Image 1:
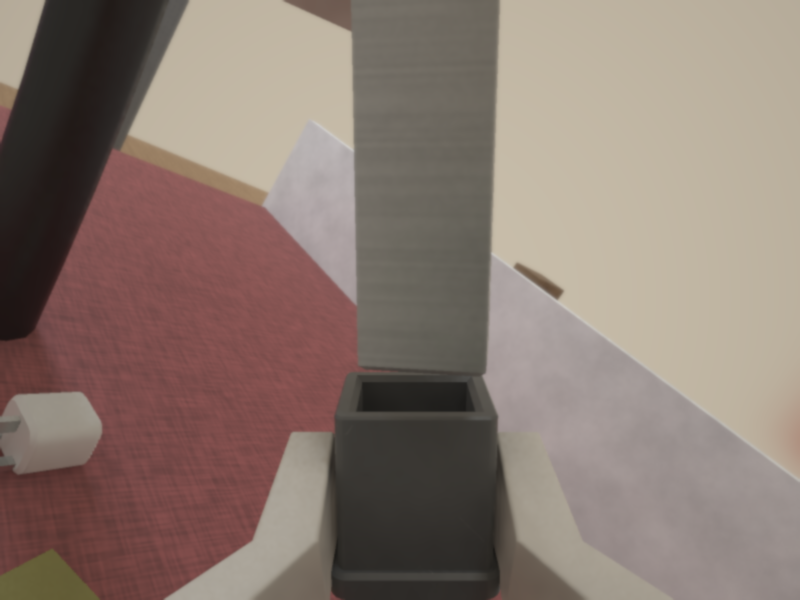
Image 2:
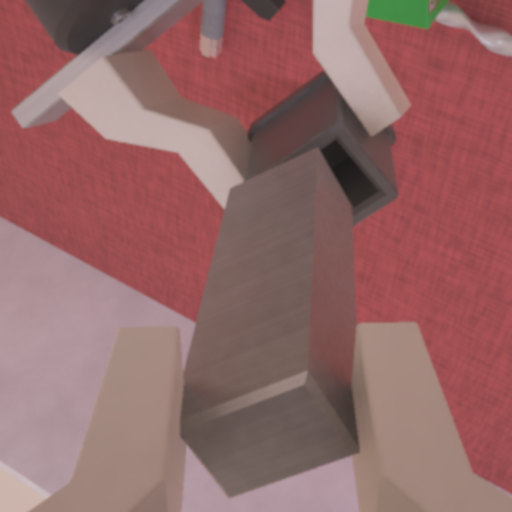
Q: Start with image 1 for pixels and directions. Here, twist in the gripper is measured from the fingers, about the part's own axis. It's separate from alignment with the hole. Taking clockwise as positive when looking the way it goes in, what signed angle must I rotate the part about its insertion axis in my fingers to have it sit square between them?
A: 29°

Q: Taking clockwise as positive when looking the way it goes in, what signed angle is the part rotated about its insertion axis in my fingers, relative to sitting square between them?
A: -29°

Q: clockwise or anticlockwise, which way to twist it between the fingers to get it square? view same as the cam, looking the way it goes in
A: clockwise

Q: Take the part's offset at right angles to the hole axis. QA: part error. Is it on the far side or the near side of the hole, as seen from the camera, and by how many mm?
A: Near side, 7 mm

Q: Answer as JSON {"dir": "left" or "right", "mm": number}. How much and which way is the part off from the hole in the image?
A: {"dir": "right", "mm": 2}

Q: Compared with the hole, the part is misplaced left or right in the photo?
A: Right

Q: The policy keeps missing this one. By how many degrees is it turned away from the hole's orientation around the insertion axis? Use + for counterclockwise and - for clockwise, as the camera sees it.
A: -10°
